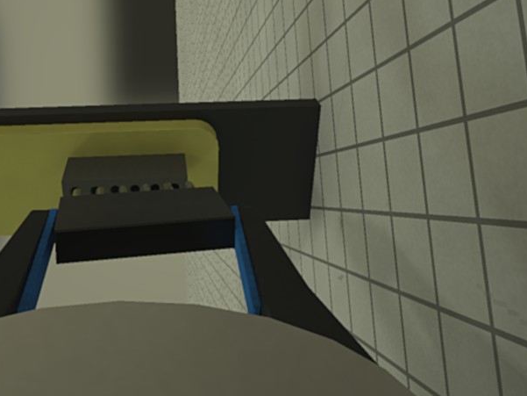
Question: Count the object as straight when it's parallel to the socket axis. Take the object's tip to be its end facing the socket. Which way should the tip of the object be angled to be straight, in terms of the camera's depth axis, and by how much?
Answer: Toward the camera, 16°

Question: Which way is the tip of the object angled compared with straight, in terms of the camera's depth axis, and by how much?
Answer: Away from the camera, 16°

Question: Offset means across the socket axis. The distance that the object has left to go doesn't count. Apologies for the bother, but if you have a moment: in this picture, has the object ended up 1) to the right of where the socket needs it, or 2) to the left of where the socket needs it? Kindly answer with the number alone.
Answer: 1

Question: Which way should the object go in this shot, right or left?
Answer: It should go left.

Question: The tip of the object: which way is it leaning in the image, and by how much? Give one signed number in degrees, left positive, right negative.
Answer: 5°

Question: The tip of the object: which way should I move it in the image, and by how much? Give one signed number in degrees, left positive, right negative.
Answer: -5°

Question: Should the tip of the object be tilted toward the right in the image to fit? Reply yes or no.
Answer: yes

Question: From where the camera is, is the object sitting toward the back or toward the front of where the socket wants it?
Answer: front

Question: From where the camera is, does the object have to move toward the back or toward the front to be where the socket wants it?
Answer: back
